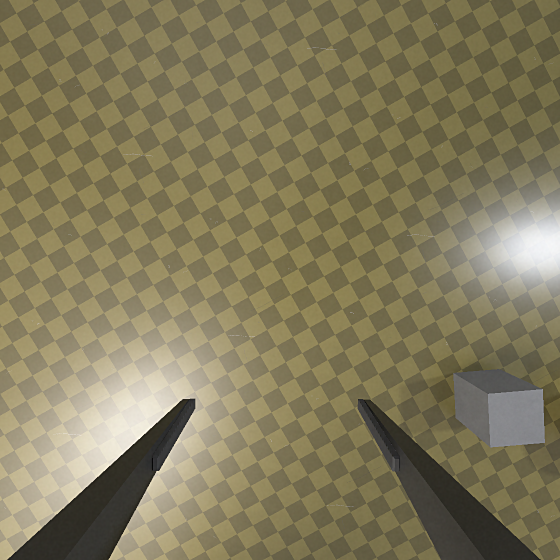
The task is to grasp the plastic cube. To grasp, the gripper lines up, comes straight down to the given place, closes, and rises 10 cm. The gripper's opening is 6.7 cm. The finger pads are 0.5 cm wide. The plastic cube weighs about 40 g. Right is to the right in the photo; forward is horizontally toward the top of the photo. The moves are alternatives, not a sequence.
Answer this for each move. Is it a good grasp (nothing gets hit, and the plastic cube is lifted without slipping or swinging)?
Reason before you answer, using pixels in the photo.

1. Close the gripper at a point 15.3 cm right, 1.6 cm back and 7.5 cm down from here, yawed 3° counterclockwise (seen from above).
Open fingertips: (451, 375) and (547, 370)
Their height above the table: 2.2 cm
Way in: clear.
Between the pads: nothing. They close 0.4 cm to the side of it.
Answer: No.

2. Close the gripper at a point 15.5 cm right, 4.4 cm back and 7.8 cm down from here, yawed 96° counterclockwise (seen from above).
Open fingertips: (494, 363) and (499, 455)
Their height above the table: 1.9 cm
Way in: clear.
The fingers overlap it by 1.7 cm from their tips.
Width at the pads: 3.5 cm
Once gripped, the pads press on it head-on.
Weight: about 40 g
Center of mass: (495, 404), 0.1 cm horizontally from the middle of where it's gripped
The pads can hold that.
Answer: Yes.

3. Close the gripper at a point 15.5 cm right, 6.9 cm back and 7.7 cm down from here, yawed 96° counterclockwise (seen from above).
Open fingertips: (494, 399) and (499, 491)
Their height above the table: 2.0 cm
Way in: a finger hits the plastic cube at (509, 410).
Answer: No.

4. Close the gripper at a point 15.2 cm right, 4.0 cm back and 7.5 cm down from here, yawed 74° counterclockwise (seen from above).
Open fingertips: (481, 450) and (512, 359)
Their height above the table: 2.2 cm
Way in: clear.
The fingers overlap it by 1.4 cm from their tips.
Width at the pads: 3.9 cm
Once gripped, the pads press on it about 20° from head-on.
Weight: about 40 g
Center of mass: (495, 404), 0.3 cm horizontally from the middle of where it's gripped
The pads can hold that.
Answer: Yes.

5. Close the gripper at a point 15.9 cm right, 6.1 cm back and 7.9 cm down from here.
Open fingertips: (454, 431) and (548, 432)
Their height above the table: 1.8 cm
Way in: clear.
The fingers overlap it by 1.8 cm from their tips.
They meet a corner or a slope.
That's too steep for friction to hold.
Answer: No.
